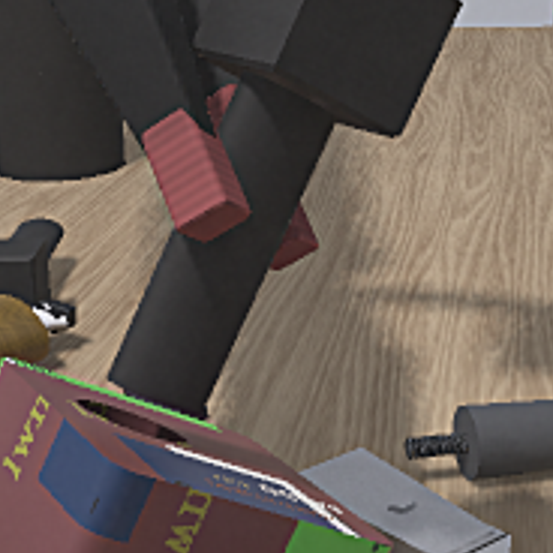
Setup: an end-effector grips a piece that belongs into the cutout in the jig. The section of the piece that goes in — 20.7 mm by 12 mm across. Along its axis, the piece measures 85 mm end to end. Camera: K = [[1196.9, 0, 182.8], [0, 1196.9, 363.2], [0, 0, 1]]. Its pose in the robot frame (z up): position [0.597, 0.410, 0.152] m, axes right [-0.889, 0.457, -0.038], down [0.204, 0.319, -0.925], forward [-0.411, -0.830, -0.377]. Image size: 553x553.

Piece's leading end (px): (154,396)
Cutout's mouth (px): (133,421)
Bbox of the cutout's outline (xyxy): [77, 399, 187, 443]
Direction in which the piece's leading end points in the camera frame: [-0.41, 0.90, 0.12]
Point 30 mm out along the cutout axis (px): (200,272)
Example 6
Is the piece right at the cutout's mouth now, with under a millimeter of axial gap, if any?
No
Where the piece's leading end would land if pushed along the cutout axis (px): (141,426)
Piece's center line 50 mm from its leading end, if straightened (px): (270,140)
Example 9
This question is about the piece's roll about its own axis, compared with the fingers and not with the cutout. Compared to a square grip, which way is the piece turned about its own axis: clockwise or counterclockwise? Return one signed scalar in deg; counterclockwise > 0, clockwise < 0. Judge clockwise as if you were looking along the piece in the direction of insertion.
-28
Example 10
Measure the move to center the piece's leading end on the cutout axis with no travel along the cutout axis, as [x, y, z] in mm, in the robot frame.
[0.6, -2.1, 0.3]
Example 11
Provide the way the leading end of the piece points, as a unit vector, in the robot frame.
[0.50, 0.00, -0.87]
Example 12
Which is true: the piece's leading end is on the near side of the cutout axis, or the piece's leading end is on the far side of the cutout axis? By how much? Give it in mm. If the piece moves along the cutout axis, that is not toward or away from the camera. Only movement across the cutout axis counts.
Hard to tell from this view: somewhere between 8.0 mm to the near side and 5.0 mm to the far side. I'd look again from closer, or from another side.
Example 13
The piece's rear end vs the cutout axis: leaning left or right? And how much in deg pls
0°
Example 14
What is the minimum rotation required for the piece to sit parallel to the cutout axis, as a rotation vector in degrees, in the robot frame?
[0, 0, 0]
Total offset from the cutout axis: 2.2 mm
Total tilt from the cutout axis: 0°
